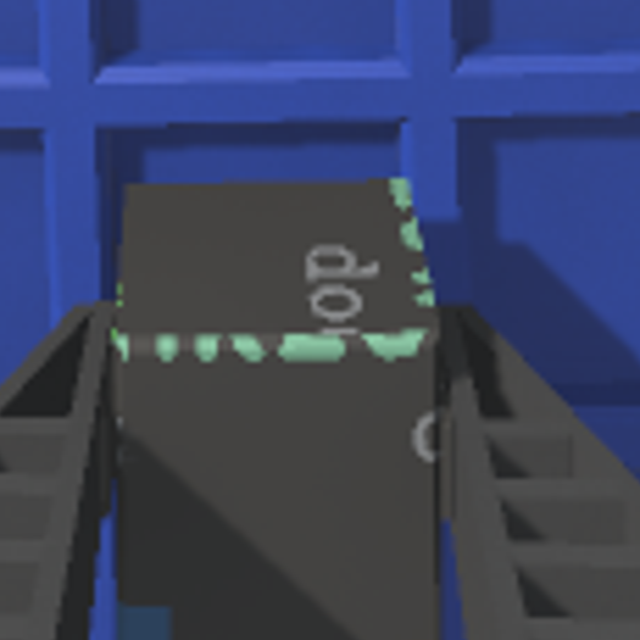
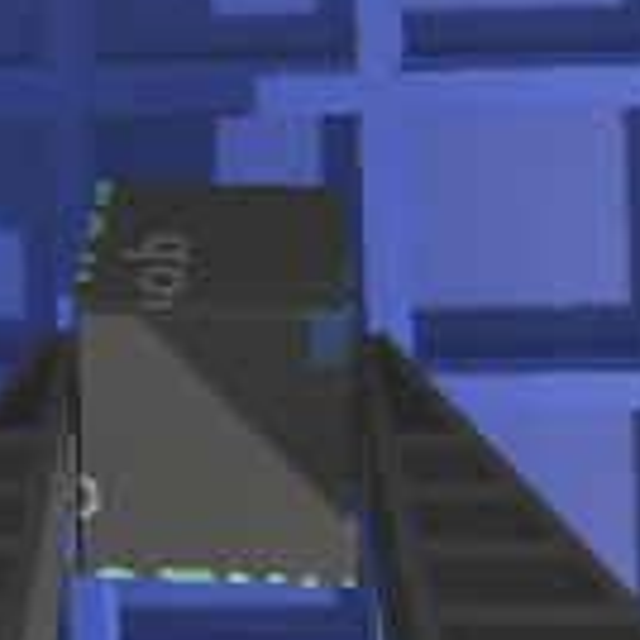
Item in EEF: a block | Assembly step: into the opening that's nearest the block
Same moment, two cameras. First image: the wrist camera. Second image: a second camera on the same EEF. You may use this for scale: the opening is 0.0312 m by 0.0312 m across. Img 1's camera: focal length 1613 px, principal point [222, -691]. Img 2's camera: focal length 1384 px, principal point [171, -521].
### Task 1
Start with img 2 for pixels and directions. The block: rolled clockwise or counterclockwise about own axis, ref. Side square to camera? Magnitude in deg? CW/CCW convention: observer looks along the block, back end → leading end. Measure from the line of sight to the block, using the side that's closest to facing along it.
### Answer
counterclockwise, 3°
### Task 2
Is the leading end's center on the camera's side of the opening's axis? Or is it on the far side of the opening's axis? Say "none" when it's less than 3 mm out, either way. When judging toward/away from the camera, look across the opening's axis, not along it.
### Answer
none
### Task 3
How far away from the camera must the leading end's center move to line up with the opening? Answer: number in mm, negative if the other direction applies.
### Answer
-1
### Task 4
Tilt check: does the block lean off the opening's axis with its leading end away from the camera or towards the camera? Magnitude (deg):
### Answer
0°
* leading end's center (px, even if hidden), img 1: [268, 313]
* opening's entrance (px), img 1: [258, 277]
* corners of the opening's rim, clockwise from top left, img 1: [106, 136], [401, 129], [411, 418], [117, 424]
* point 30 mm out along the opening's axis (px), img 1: [258, 495]
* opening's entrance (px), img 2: [227, 246]
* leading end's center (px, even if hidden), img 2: [220, 298]
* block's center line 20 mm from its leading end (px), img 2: [215, 418]
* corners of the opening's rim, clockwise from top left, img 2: [96, 125], [349, 118], [358, 367], [106, 372]
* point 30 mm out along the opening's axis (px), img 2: [231, 420]
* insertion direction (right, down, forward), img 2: [0.02, -0.03, 1.00]
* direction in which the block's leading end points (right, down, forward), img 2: [0.06, -0.03, 1.00]
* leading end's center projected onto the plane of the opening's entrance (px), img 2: [219, 257]
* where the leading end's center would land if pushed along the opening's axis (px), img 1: [267, 264]
